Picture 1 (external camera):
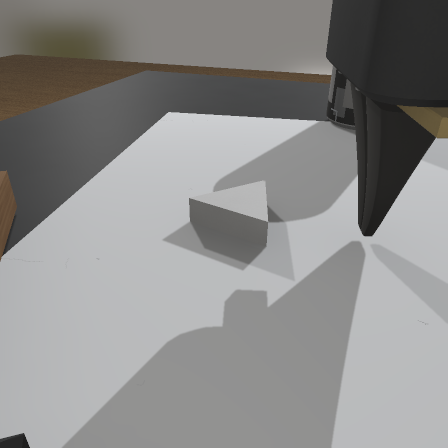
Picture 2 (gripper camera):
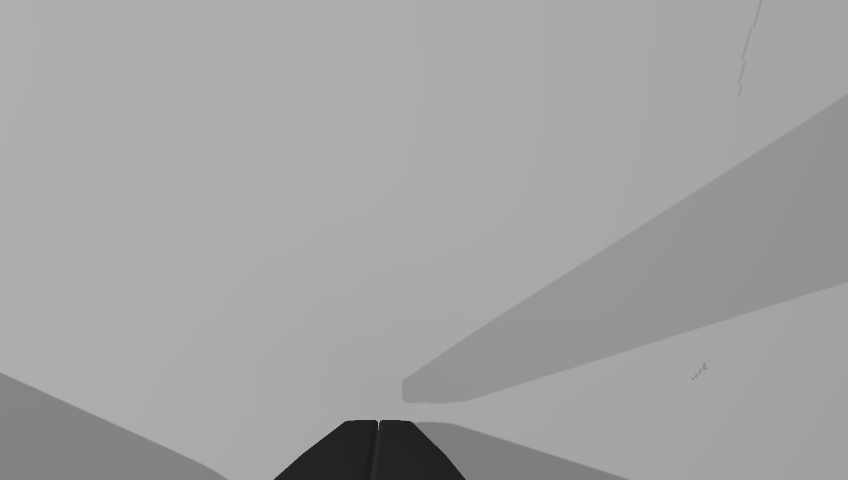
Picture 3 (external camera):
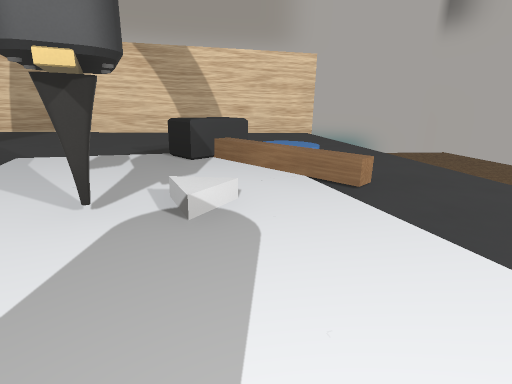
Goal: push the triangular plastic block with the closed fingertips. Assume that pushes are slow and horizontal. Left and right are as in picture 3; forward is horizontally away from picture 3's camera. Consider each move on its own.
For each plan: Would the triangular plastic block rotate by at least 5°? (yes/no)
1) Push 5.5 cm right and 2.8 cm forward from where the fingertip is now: yes
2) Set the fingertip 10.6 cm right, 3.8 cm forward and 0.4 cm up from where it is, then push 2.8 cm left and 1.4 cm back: no
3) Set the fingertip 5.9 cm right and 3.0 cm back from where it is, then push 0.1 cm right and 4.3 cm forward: no
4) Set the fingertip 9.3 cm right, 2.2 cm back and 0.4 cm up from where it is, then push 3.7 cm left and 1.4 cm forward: yes
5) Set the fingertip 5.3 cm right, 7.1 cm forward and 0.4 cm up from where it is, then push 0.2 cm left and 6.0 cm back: yes
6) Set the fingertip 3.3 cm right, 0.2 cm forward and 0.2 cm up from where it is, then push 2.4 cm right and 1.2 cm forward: no
